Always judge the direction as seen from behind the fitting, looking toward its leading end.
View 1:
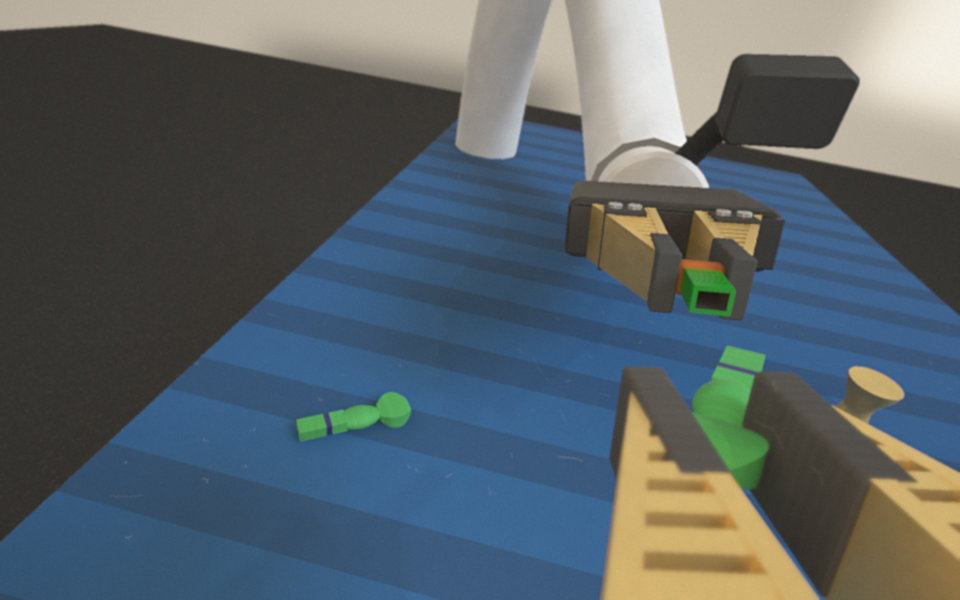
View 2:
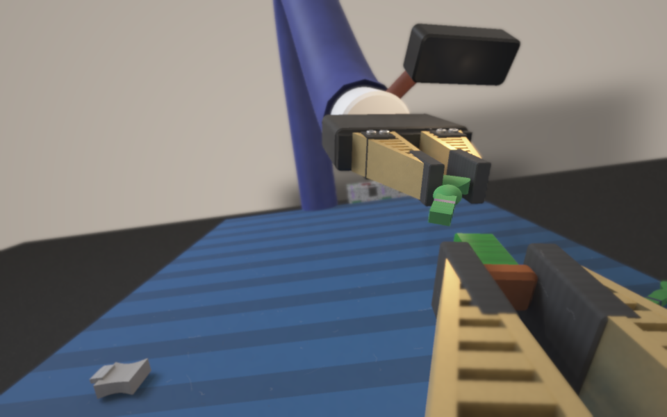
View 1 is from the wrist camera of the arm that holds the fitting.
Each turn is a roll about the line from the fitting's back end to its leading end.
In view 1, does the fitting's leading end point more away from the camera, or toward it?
away
